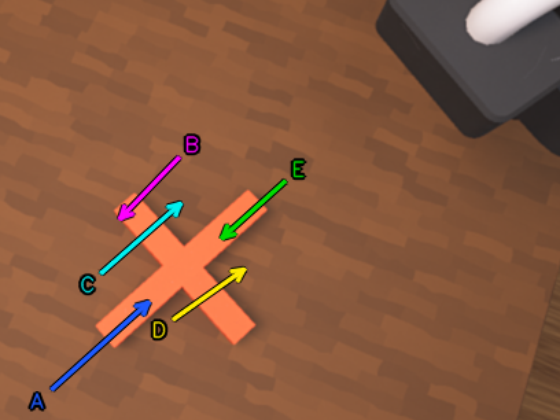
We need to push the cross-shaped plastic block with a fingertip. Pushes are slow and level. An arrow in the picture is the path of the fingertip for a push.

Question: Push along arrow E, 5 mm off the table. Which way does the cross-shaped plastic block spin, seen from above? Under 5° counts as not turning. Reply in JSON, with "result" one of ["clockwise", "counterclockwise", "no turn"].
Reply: {"result": "no turn"}
